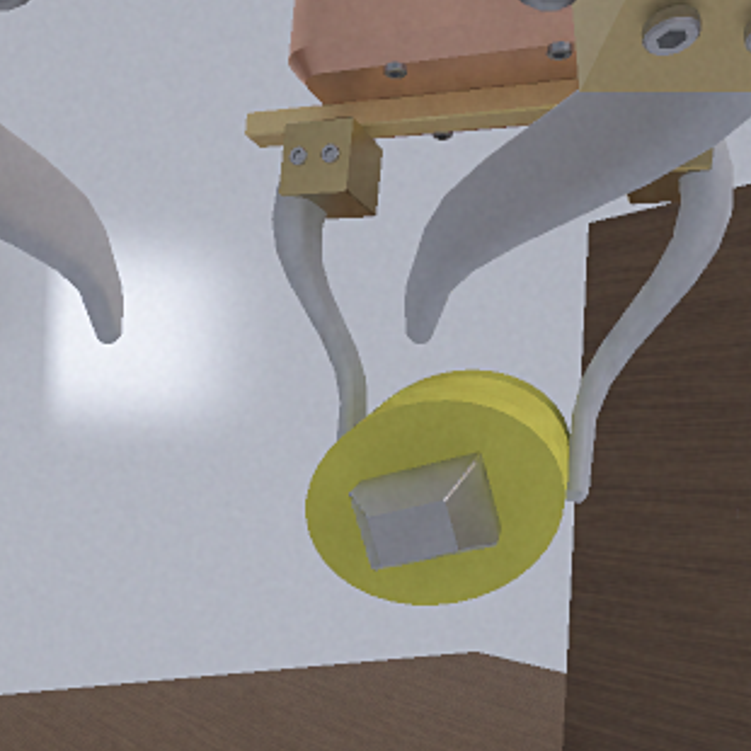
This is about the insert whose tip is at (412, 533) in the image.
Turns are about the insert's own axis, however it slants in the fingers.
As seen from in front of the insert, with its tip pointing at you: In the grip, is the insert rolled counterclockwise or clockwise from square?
Counterclockwise
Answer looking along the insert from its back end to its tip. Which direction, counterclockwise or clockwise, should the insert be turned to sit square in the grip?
Counterclockwise
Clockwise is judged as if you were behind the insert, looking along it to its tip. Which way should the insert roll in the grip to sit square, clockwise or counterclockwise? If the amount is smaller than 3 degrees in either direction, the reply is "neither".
Counterclockwise
